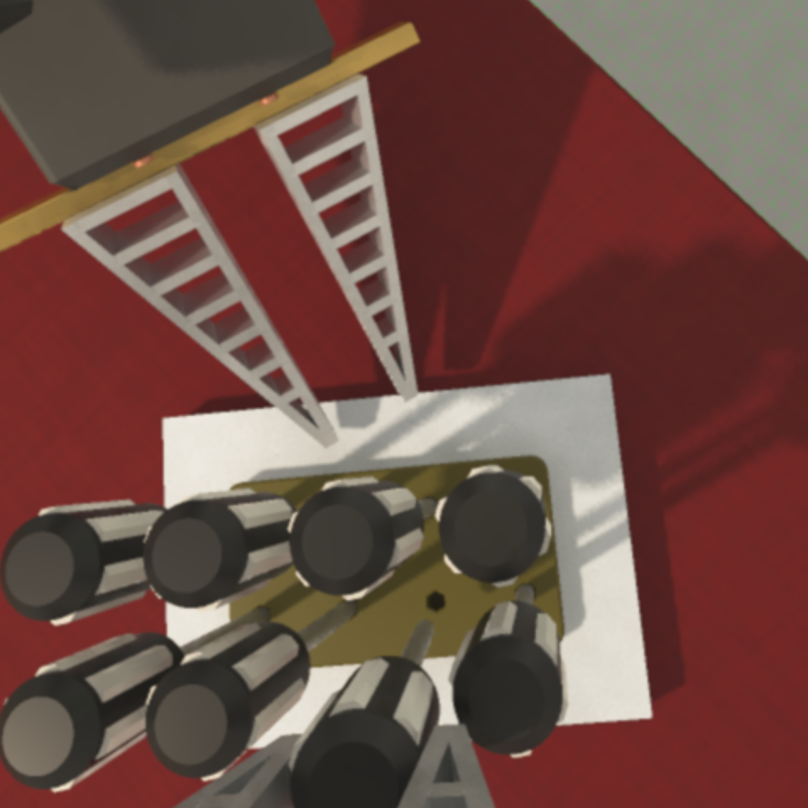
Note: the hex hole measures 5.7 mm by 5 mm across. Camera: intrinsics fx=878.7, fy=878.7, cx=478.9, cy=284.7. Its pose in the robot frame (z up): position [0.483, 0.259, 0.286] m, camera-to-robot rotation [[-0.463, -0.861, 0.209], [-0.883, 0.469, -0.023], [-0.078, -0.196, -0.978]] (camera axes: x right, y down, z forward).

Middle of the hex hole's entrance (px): (436, 601)
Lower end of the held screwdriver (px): (425, 628)
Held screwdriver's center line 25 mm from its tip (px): (417, 647)
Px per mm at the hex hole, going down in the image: 3.6
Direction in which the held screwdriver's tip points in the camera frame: [0.02, 0.20, 0.98]
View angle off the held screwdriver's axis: 11°

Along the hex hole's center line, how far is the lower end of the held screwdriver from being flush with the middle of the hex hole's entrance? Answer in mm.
Can't tell exactly from nearly end-on: roughly 12 to 40 mm. A look from the side would help.
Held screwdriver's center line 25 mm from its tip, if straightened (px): (411, 647)
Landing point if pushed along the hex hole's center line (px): (434, 616)

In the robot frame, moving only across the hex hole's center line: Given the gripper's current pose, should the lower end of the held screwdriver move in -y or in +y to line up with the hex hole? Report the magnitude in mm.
2.4 mm -y

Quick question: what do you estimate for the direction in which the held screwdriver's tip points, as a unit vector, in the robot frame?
[0.02, 0.05, -1.00]

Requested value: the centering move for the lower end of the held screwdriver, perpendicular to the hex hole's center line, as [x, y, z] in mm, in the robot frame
[3.4, -2.4, 0.0]

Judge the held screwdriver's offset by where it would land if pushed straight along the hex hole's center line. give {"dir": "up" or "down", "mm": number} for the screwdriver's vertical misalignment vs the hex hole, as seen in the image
{"dir": "down", "mm": 4.2}

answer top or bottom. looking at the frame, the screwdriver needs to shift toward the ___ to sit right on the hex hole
top

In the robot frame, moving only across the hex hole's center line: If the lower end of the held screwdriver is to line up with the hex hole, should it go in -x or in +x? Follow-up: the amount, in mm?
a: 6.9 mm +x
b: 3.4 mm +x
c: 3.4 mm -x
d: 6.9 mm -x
b

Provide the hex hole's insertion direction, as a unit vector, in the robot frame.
[0.00, 0.00, -1.00]

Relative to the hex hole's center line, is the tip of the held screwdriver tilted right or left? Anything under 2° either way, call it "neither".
Left
